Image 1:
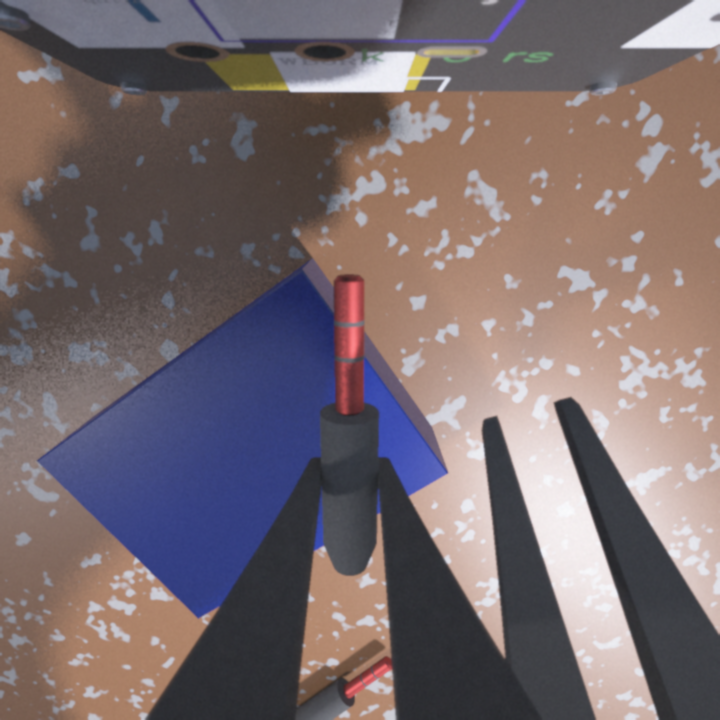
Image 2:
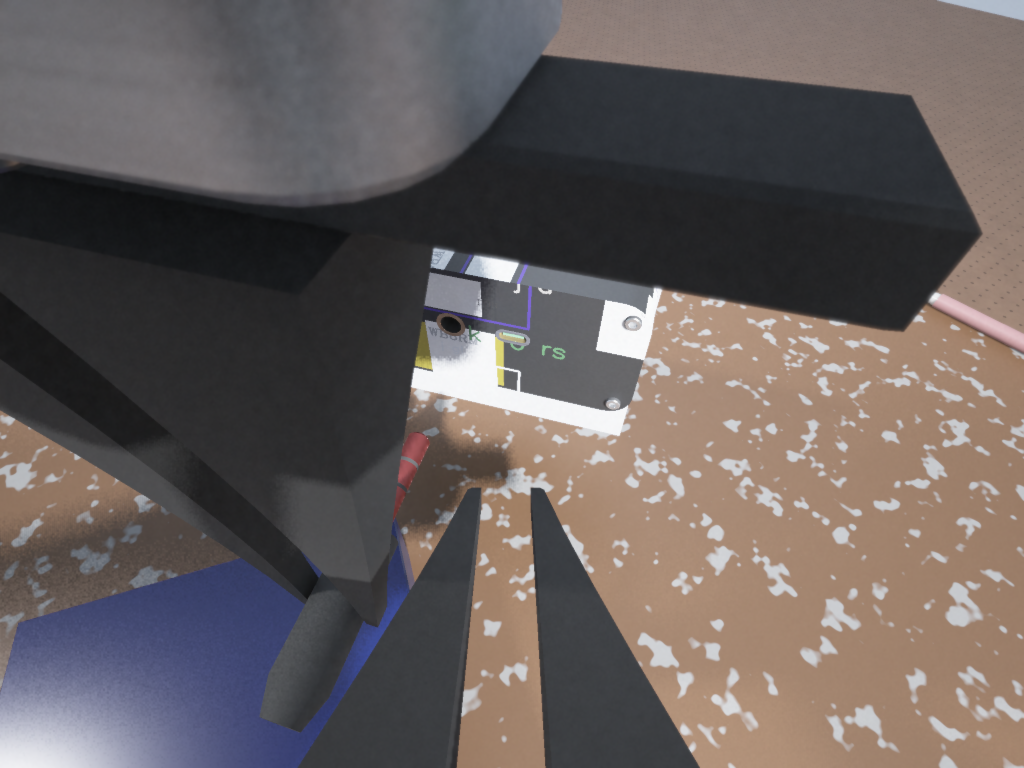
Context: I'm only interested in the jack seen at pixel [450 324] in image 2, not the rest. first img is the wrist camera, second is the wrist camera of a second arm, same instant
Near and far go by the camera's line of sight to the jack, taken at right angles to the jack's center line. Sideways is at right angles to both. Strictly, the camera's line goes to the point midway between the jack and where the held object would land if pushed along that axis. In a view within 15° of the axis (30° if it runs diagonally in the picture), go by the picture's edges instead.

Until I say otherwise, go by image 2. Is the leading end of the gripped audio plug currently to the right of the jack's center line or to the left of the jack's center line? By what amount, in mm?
Right, 6.9 mm

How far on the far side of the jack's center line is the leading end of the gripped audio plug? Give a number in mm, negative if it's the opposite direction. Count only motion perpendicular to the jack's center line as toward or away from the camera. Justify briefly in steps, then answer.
Image 2: tip at (420, 436), jack at (450, 324)
Image 1: tip at (348, 275), jack at (324, 52)
Let g be the gap along the axis, d the offset away from image 2's camera, and s the offset to the right in image 2
s ≈ 6.9 mm
In image 2 it looks 31.8 mm out along the axis: 0.75 g + 0.67 d - 0.02 s = 31.8
In image 1 it looks 37.3 mm out along the axis: 0.96 g + 0.26 d + 0.09 s = 37.3
Solving: g = 36.3 mm, d = 7.0 mm
Answer: 7.0

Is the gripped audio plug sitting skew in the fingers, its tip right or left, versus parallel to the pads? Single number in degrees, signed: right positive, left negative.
0

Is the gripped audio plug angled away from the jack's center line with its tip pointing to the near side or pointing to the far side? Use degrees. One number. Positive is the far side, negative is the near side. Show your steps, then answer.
If it were straight, the gripped audio plug would be seen about 61° from end-on
It's seen about 61° from end-on
Its tail end leans 61 - 61 = 0°
Answer: 0
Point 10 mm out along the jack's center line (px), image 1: (326, 122)
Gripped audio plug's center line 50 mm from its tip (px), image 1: (349, 490)
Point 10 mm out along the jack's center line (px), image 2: (439, 346)
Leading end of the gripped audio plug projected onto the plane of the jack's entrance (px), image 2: (463, 348)
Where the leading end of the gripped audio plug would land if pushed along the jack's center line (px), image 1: (348, 69)

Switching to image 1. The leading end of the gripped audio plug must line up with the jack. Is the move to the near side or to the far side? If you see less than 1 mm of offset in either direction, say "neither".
Near side
